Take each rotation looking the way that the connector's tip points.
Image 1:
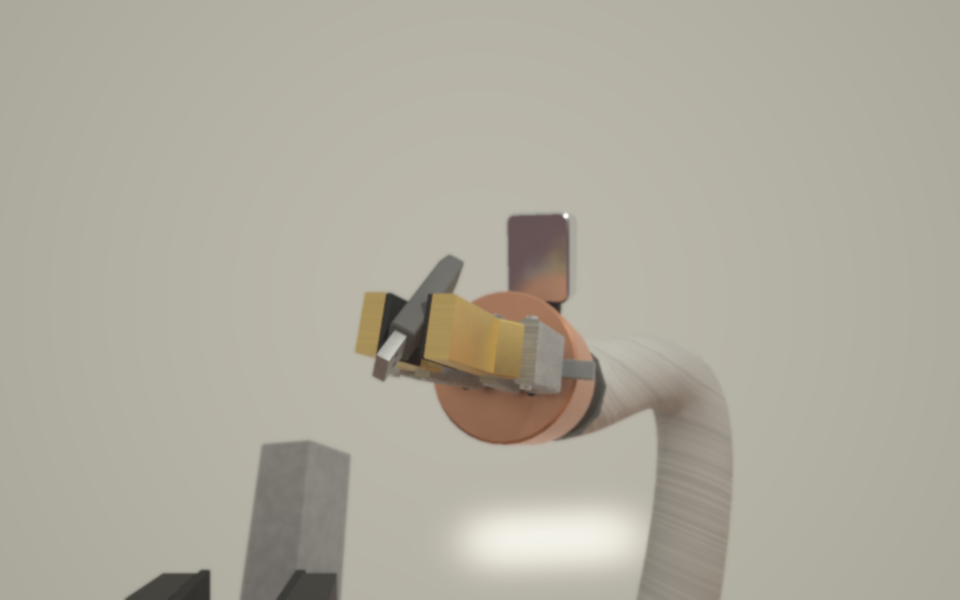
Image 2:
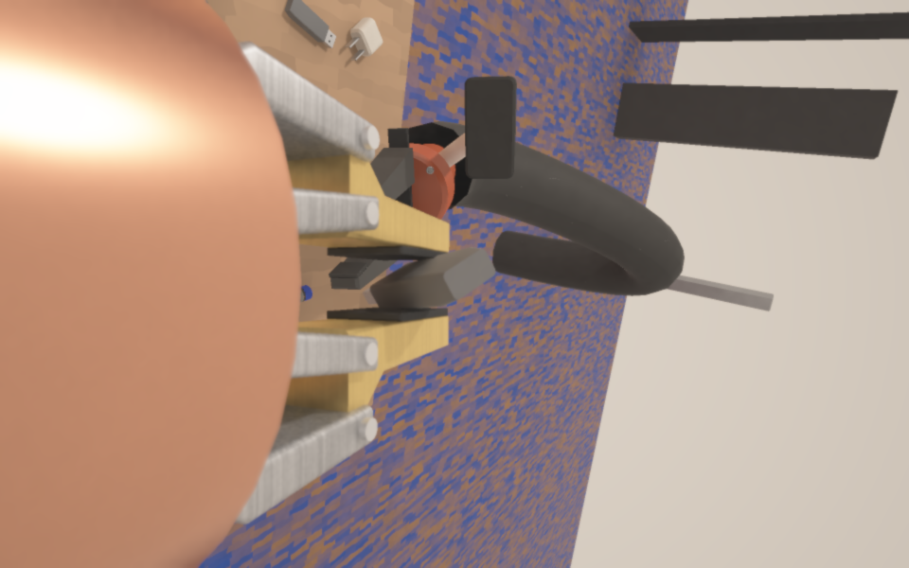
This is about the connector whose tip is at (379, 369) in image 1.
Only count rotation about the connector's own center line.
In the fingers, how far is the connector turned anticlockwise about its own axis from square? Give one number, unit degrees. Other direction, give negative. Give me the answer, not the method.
30

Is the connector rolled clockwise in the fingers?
no
